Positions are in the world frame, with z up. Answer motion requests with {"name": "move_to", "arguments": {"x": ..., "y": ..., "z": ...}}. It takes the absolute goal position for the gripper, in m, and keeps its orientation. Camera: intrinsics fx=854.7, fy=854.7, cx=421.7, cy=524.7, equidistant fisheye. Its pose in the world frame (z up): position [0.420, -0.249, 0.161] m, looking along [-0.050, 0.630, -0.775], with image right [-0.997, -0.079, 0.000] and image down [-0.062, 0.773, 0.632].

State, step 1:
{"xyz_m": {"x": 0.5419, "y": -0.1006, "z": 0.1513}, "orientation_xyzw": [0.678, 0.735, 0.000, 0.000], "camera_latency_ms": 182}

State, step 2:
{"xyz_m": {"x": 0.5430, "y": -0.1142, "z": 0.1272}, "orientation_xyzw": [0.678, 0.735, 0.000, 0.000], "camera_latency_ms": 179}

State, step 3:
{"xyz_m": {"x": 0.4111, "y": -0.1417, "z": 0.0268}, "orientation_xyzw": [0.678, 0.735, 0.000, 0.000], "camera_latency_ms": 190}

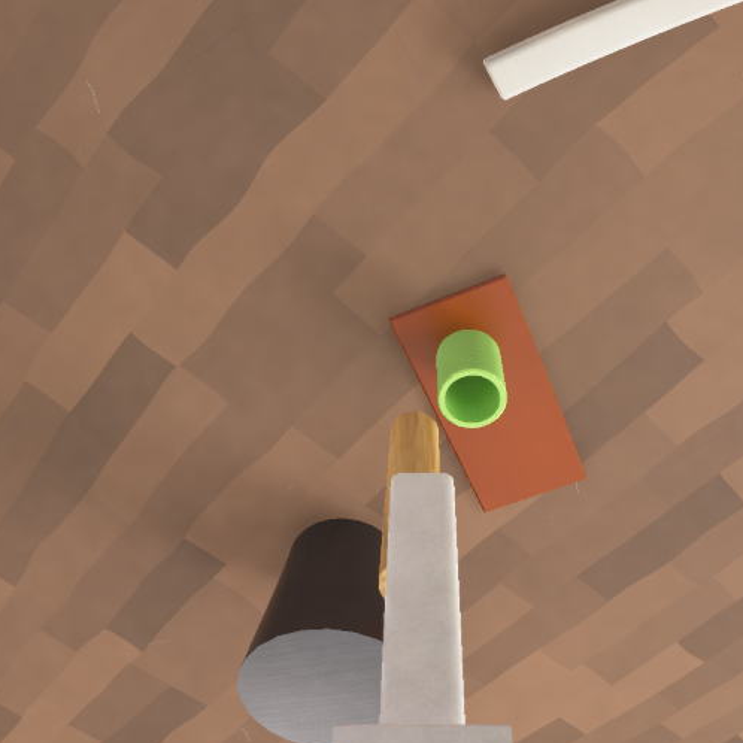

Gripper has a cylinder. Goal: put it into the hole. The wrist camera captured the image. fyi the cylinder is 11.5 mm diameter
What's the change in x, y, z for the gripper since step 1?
{"x": -0.1308, "y": -0.0411, "z": -0.1245}
